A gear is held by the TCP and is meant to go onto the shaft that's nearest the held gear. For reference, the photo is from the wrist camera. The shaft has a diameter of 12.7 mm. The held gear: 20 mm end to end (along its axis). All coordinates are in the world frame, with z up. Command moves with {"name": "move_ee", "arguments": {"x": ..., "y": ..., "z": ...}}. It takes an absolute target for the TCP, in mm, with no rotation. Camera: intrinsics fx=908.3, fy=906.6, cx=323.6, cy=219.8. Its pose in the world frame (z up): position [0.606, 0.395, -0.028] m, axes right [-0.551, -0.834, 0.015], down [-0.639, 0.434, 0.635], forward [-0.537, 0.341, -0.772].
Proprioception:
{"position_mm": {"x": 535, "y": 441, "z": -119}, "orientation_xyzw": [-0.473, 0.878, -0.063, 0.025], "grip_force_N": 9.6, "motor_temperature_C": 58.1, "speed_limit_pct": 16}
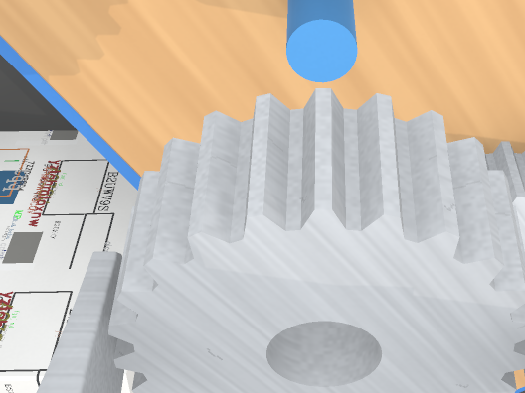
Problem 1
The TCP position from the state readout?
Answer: {"x": 535, "y": 441, "z": -119}

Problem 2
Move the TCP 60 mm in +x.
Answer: {"name": "move_ee", "arguments": {"x": 595, "y": 441, "z": -119}}
